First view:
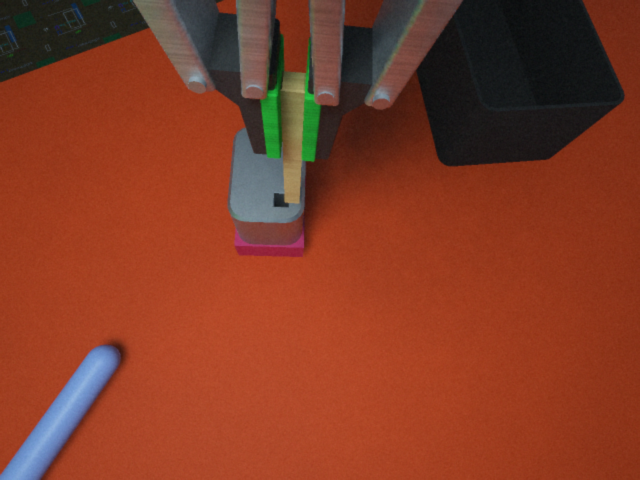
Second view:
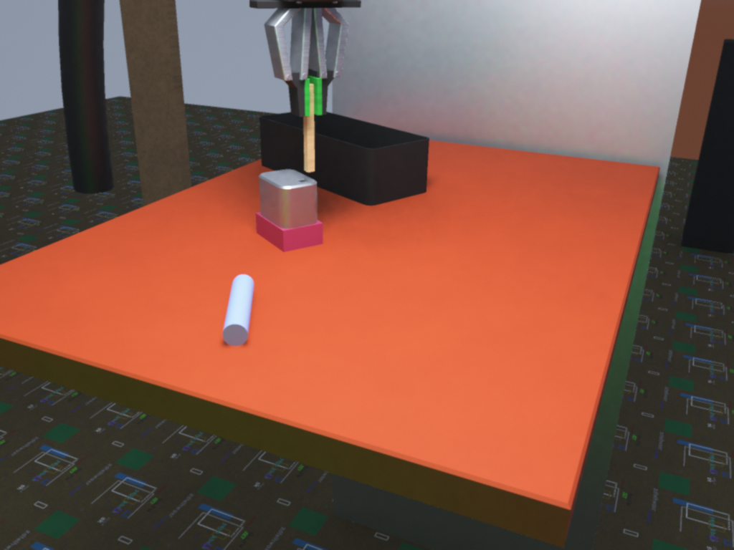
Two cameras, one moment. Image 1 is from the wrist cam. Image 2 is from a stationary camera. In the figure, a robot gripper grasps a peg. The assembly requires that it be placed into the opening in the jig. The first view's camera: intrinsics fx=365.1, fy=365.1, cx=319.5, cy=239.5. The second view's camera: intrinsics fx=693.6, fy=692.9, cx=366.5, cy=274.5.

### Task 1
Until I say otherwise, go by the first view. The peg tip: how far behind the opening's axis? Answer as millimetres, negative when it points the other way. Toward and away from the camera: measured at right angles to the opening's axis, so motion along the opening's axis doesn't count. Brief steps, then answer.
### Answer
The first view: tip at [292, 196], opening at [281, 199]
The second view: tip at [309, 171], opening at [303, 180]
Let g be the gap along the axis, d the offset away from the first view's camera, and s the offset to the right in the first view
s ≈ 6.0 mm
In the first view it looks 1.2 mm out along the axis: 0.42 g + 0.91 d - 0.03 s = 1.2
In the second view it looks 9.0 mm out along the axis: 0.96 g + 0.24 d + 0.14 s = 9.0
Solving: g = 9.2 mm, d = -2.7 mm
So: -2.7
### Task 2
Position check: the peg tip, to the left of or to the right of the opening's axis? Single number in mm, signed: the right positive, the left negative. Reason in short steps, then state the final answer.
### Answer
Tip at [292, 196], opening at [281, 199]
Gap along the axis ≈ 9.1 mm
Pushed straight in, it lands at [292, 204]
Its miss has a component of 11.3 px to the right
Scale that way ≈ 1.87 px/mm
Offset = 11.3 / 1.87 = 6.0 mm
So: 6.0
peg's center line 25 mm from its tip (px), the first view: [292, 173]
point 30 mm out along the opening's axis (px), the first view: [279, 172]
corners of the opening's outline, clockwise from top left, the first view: [273, 192], [288, 193], [288, 207], [273, 206]
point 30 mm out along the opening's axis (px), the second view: [302, 150]
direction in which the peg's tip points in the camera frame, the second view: [-0.02, 0.91, 0.40]
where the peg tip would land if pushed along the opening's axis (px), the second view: [309, 180]
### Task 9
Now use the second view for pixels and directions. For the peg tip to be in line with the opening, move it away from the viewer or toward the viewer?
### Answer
toward
